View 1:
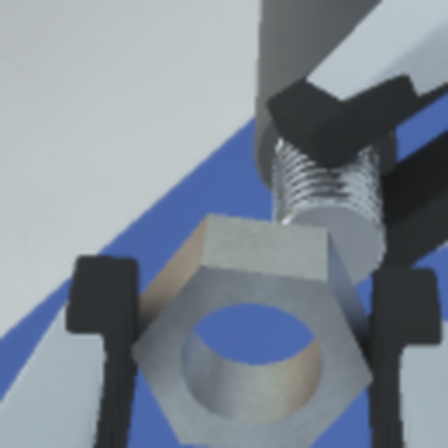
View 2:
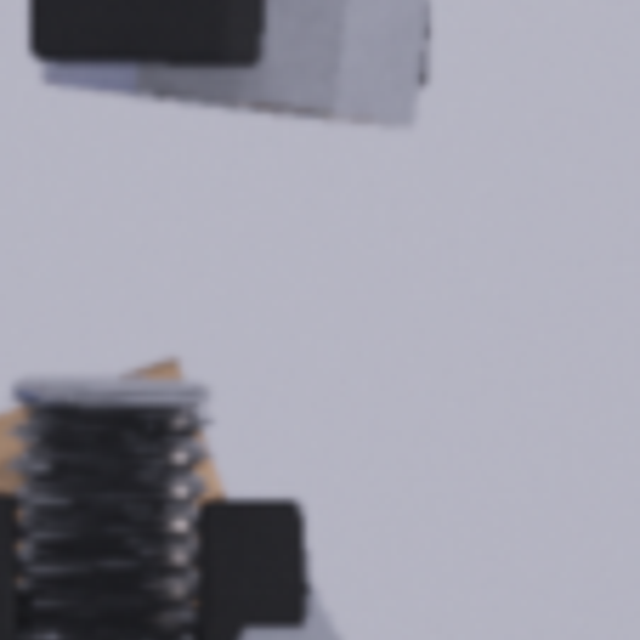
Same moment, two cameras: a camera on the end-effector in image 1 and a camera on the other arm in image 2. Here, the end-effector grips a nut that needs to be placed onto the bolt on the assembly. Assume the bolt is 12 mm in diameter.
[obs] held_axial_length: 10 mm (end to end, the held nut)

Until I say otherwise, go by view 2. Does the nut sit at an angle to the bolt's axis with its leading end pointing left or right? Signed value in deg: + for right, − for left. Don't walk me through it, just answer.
-5
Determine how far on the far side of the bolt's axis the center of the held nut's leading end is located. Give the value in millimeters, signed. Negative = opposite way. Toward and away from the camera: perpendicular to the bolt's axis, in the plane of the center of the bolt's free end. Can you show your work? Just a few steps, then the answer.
View 2: leading end at [227, 106], bolt at [112, 383]
View 1: leading end at [256, 308], bolt at [329, 248]
Let g be the gap along the axis, d the offset away from view 2's camera, and s the offset to the right in view 2
s ≈ 6.2 mm
In view 2 it looks 16.4 mm out along the axis: 1.0 g + 0.07 d = 16.4
In view 1 it looks -7.1 mm across the axis (right is positive): -0.94 d - 0.33 s = -7.1
Solving: g = 16.0 mm, d = 5.4 mm
So: 5.4
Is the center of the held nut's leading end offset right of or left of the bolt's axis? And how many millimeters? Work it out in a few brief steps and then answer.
Leading end at [227, 106], bolt at [112, 383]
Gap along the axis ≈ 16.1 mm
Pushed straight on, it lands at [219, 379]
Its miss has a component of 107.4 px right
Scale that way ≈ 17.31 px/mm
Offset = 107.4 / 17.31 = 6.2 mm
So: right, 6.2 mm
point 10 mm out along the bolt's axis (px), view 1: [330, 303]
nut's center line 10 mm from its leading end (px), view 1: [251, 363]
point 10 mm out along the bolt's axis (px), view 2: [117, 207]
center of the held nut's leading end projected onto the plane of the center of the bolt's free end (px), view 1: [259, 218]
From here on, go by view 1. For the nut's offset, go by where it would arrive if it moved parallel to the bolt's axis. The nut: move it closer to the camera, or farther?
Farther
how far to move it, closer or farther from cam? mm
farther, 3.8 mm
